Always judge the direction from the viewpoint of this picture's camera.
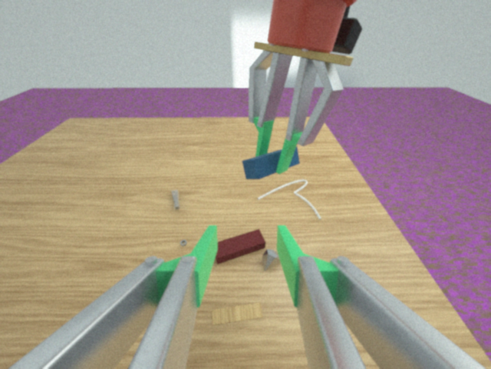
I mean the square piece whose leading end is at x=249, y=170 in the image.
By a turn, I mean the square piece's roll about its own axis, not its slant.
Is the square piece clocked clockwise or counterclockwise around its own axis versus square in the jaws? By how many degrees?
30° counterclockwise
